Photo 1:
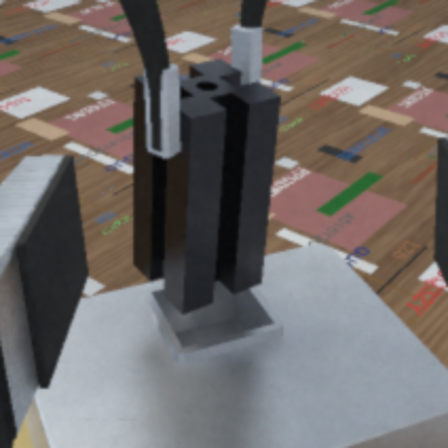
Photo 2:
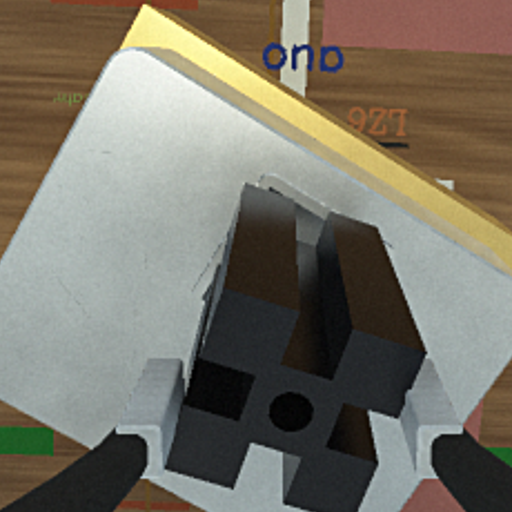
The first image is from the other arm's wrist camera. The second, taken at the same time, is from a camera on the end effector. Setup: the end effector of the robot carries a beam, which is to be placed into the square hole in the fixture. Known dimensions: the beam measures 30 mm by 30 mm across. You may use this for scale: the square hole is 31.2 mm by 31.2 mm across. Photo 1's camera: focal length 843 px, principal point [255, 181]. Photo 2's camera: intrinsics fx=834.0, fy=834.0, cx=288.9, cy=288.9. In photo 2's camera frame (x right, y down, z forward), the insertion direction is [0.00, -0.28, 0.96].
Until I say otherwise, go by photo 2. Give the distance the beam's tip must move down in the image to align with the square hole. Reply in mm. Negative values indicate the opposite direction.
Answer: 5

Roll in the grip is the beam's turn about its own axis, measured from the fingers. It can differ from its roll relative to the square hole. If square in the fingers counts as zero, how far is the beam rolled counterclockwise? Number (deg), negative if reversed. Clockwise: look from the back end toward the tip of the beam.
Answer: -19.0

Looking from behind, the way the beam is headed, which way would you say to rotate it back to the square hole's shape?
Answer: Clockwise.

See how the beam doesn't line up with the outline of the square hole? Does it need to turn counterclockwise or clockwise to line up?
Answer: clockwise
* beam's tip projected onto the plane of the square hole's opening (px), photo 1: [197, 302]
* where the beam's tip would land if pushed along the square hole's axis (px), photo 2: [288, 255]
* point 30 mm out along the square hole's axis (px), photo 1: [211, 229]
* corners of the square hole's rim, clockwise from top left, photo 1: [150, 291], [236, 271], [275, 323], [182, 348]
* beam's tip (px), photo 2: [288, 268]
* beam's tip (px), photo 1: [196, 273]
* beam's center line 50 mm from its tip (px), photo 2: [290, 365]
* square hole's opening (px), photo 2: [292, 277]
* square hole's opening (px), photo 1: [211, 307]

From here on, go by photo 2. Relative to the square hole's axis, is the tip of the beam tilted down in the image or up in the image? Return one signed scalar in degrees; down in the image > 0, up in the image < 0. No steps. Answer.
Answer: -3.7

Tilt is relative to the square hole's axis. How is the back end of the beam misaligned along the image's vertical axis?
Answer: Tilted down
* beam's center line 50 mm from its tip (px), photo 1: [204, 136]
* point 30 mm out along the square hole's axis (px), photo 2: [292, 317]

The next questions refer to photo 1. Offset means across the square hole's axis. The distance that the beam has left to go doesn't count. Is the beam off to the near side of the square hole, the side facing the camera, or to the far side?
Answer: far
